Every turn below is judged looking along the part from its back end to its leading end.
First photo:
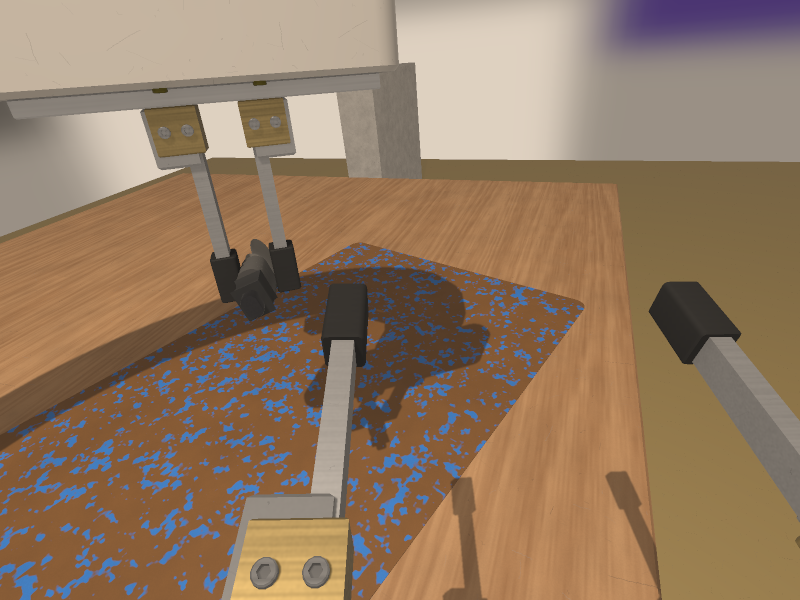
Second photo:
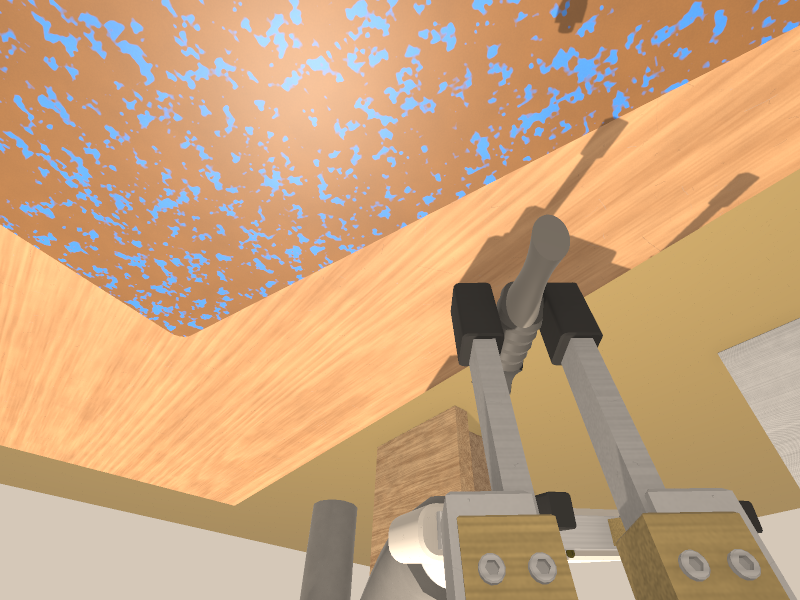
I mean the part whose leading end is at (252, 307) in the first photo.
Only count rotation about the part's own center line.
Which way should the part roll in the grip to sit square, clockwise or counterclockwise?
counterclockwise

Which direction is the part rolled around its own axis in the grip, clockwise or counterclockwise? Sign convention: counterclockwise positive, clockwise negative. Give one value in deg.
-17.5
